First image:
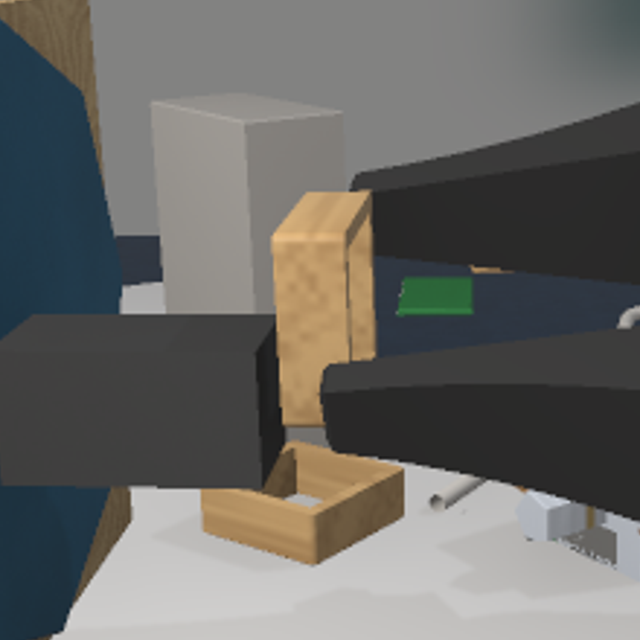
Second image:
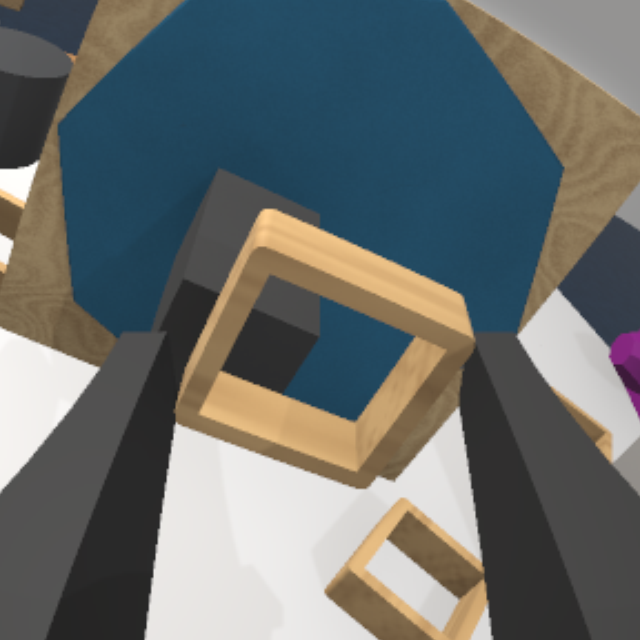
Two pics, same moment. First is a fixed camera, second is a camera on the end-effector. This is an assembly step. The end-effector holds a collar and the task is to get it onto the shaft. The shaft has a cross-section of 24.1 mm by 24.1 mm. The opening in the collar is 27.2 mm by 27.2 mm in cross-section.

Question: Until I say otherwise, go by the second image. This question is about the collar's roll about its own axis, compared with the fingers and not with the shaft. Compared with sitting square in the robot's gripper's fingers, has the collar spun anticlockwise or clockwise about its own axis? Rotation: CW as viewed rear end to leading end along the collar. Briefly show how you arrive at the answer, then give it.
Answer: Across its leading end, its midline runs from (219, 295) to (412, 374)
Square in the fingers, that would run from (212, 335) to (426, 337)
So it's rolled about 26° clockwise
So: Clockwise

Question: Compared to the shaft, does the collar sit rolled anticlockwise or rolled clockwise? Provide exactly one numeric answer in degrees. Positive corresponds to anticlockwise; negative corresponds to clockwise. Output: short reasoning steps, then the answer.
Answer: Across its leading end, its midline runs from (219, 295) to (412, 374)
Matched to the shaft, that would run from (220, 292) to (410, 377)
So it's rolled about 2° anticlockwise
So: 2

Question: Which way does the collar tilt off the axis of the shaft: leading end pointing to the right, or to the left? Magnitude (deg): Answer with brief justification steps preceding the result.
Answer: Leading end at (319, 336)
10 mm back along its center line: (318, 375)
If it were straight, that would be at (319, 375)
The difference has a component of 1.1 px to the left
At about 6.79 px/mm, that's 1.1 / 6.79 = 0.2 mm
Its rear end leans asin(0.2 / 10) = 1° that way, so its leading end points to the right
So: 1° right

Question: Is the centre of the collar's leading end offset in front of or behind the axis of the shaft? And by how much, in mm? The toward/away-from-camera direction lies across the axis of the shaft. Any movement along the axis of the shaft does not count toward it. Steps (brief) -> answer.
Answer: The second image: leading end at (319, 336), shaft at (222, 361)
The first image: leading end at (295, 305), shaft at (271, 399)
Let g be the gap along the axis, d the offset away from the second image's camera, and s the offset to the right in the second image
s ≈ 15.2 mm
In the second image it looks -6.6 mm out along the axis: 0.61 g + 0.79 d - 0.08 s = -6.6
In the first image it looks 4.0 mm out along the axis: 0.98 g + 0.12 d + 0.14 s = 4.0
Solving: g = 3.0 mm, d = -9.2 mm
So: 9.2 mm in front
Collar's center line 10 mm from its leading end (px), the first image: (351, 305)
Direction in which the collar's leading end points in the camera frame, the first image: [-0.99, -0.01, 0.15]
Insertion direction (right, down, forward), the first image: [-0.99, -0.01, 0.13]
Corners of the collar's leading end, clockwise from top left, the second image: (264, 203), (468, 296), (363, 442), (182, 373)
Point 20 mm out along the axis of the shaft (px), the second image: (208, 443)
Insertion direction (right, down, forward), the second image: [0.00, -0.64, 0.77]
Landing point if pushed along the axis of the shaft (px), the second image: (319, 325)
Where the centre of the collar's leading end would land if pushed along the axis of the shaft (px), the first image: (279, 305)

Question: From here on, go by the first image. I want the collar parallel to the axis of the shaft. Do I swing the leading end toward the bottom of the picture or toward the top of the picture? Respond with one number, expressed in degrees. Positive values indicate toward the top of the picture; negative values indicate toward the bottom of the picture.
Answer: 0
